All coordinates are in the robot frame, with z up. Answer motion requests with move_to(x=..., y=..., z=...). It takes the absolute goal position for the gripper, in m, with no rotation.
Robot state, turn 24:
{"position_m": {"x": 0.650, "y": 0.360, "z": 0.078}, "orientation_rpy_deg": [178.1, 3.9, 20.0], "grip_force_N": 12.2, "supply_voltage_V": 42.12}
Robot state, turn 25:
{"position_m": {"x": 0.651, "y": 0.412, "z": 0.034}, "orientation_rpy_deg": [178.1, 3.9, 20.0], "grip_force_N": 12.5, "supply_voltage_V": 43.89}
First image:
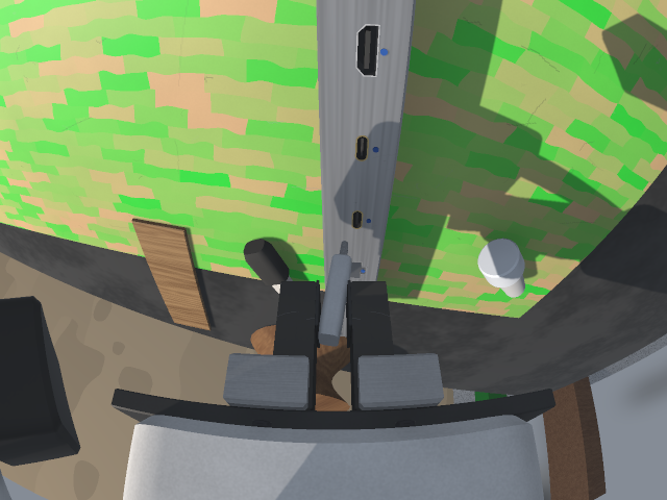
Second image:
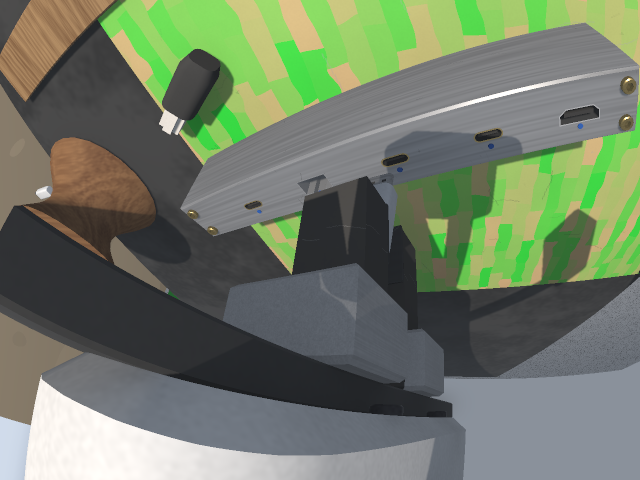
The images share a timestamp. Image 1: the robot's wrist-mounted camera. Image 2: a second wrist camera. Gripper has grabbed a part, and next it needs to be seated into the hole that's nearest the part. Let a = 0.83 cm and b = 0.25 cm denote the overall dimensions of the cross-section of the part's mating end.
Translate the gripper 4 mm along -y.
move_to(x=0.651, y=0.408, z=0.034)
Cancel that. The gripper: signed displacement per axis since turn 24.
{"x": 0.001, "y": 0.052, "z": -0.044}
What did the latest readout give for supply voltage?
43.89 V
